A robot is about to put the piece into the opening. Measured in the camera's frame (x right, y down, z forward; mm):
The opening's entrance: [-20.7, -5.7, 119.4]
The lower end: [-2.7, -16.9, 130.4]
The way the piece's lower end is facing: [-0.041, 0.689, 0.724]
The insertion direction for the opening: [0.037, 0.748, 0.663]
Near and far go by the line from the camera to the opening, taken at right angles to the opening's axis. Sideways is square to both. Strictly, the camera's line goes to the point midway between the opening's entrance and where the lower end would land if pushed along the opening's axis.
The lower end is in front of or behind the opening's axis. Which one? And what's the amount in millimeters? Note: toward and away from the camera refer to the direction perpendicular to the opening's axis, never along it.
Behind, 12.9 mm
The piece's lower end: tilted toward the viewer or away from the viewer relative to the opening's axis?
Away
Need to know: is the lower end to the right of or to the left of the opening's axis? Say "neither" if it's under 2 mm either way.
Right
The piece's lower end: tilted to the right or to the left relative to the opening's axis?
Left
